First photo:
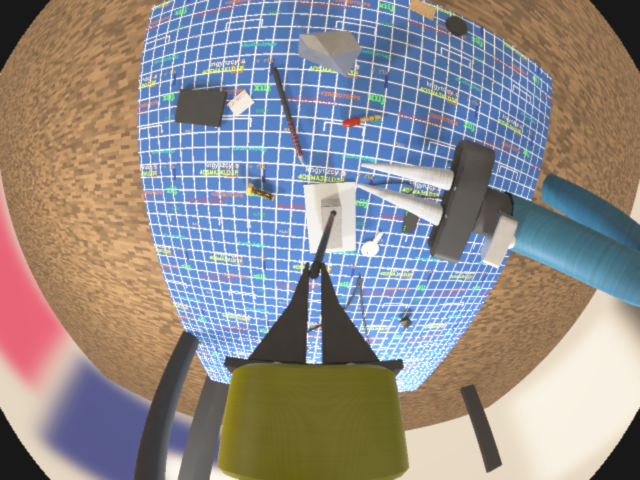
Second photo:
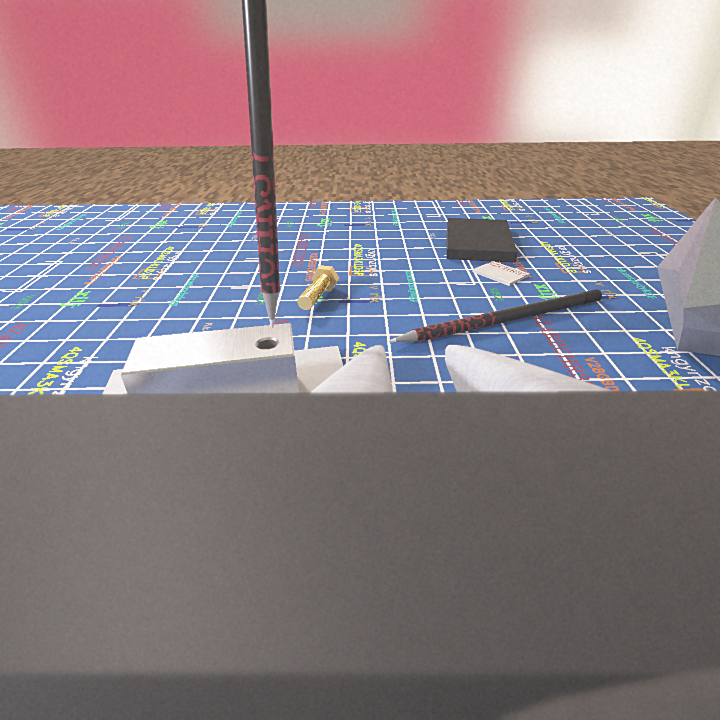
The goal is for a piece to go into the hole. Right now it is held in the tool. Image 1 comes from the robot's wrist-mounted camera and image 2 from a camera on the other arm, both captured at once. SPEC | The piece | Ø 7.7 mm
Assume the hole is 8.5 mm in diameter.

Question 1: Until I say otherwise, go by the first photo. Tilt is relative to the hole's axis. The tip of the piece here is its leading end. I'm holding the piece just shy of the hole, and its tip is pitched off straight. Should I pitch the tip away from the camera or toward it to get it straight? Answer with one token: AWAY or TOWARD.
TOWARD

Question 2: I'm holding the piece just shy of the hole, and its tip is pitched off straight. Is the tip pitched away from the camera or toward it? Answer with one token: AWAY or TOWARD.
AWAY

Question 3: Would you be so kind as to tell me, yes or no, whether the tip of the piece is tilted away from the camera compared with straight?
Yes

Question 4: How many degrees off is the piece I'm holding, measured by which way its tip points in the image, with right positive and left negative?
8°

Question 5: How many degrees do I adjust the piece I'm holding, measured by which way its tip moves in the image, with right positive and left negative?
-8°

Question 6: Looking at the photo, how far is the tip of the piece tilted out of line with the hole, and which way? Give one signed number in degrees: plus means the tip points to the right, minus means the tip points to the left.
8°

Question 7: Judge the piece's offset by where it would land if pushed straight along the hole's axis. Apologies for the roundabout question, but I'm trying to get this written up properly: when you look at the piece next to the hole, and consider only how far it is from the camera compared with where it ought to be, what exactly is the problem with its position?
It's too close to the camera

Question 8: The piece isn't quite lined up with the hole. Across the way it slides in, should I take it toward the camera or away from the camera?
away

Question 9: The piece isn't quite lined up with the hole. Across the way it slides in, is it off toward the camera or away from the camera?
toward
